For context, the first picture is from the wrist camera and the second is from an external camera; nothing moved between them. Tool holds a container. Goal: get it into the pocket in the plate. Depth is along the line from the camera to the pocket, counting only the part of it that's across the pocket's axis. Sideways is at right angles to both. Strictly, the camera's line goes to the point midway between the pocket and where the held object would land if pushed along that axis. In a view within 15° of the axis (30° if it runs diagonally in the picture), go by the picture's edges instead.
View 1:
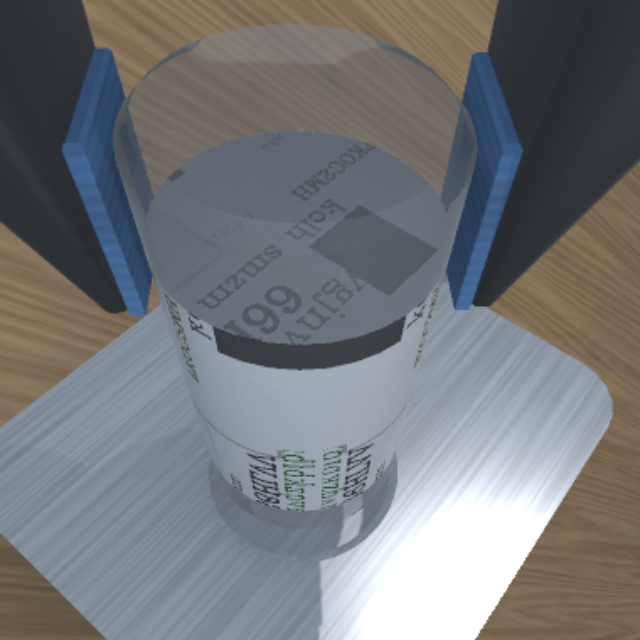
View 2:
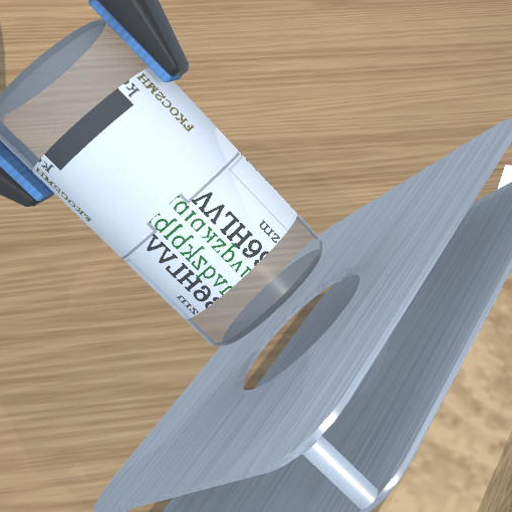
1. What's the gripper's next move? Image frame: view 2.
It's lined up and straight, so guide it straight in.
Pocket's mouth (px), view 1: (299, 465)
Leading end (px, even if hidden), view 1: (303, 445)
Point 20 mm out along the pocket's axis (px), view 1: (298, 425)
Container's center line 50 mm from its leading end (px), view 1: (301, 294)
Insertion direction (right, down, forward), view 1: [-0.05, 0.52, 0.85]
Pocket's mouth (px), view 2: (298, 327)
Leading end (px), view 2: (271, 296)
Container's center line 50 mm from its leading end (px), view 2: (137, 158)
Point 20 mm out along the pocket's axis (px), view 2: (247, 276)
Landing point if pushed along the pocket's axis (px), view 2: (301, 325)
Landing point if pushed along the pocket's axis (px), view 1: (304, 467)

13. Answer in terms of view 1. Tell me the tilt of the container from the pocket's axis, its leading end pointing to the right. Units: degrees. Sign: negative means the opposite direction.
0
